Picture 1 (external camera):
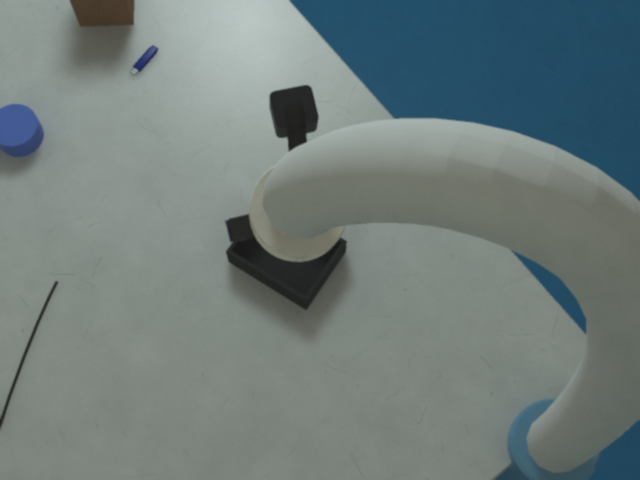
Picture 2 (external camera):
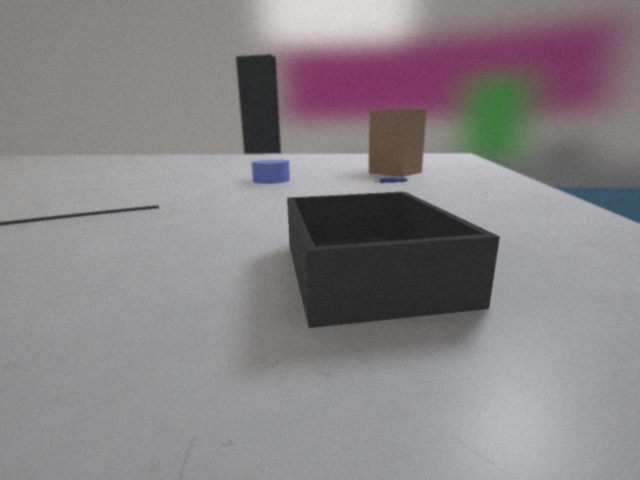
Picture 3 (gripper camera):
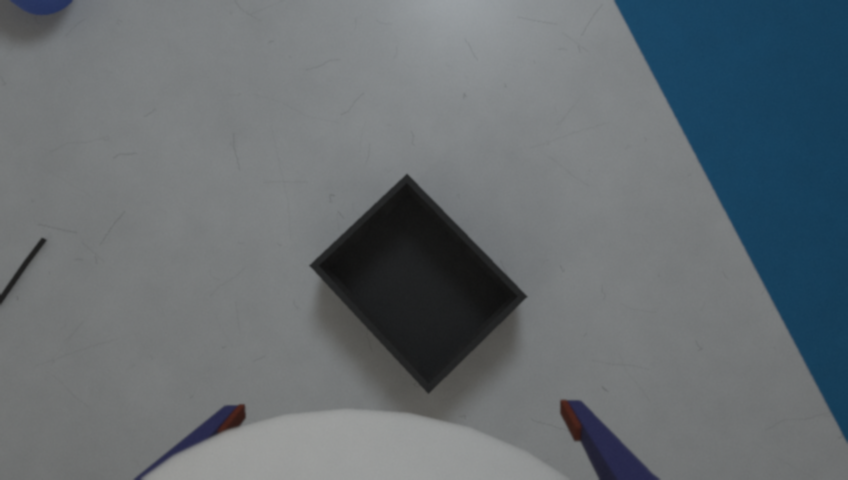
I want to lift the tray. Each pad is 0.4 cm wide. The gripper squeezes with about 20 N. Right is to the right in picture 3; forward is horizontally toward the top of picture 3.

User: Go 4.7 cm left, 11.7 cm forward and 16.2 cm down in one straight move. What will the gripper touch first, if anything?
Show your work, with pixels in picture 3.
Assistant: Path of the gripper's tip: [401, 408] to [343, 155]
Height above the table: 18.9 cm to 2.7 cm
Nothing is in the way.
Answer: Nothing
